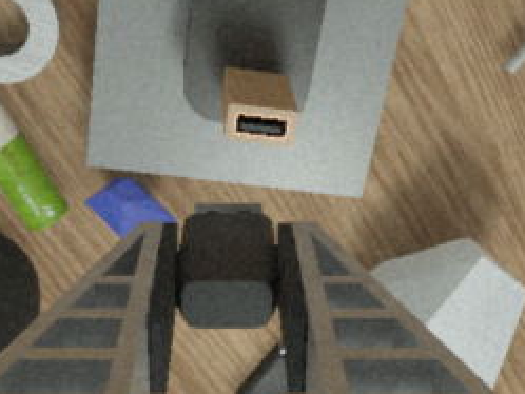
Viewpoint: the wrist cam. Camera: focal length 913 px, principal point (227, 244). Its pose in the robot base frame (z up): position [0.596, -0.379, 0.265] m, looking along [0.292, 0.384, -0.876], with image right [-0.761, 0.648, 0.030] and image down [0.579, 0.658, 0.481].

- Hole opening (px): (261, 126)
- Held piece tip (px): (228, 214)
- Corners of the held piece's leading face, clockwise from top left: (194, 202), (262, 202), (262, 227), (194, 226)
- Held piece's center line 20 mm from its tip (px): (227, 252)
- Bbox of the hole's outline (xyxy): [234, 113, 288, 138]
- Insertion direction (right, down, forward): [-0.03, -0.48, 0.88]
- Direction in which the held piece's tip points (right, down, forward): [0.01, -0.32, 0.95]
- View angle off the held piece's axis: 17°
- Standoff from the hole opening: 61.4 mm
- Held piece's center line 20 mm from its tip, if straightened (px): (232, 272)
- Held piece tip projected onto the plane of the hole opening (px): (220, 96)

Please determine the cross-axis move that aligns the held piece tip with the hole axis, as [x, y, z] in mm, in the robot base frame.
[-2.6, 12.1, 0.0]

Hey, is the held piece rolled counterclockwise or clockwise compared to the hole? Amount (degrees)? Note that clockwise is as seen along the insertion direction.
8° counterclockwise

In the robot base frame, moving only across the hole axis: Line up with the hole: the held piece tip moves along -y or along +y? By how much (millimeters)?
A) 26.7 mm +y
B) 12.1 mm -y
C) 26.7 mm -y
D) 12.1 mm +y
D

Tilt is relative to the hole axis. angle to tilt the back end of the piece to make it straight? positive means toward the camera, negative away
-10°

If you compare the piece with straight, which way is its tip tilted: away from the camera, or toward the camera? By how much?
Away from the camera, 10 degrees

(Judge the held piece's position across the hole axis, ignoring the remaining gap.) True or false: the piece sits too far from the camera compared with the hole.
False

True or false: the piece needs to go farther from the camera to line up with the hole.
True

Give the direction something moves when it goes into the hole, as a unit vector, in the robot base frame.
[0.00, 0.00, -1.00]

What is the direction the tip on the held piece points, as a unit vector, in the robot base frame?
[0.08, 0.15, -0.98]
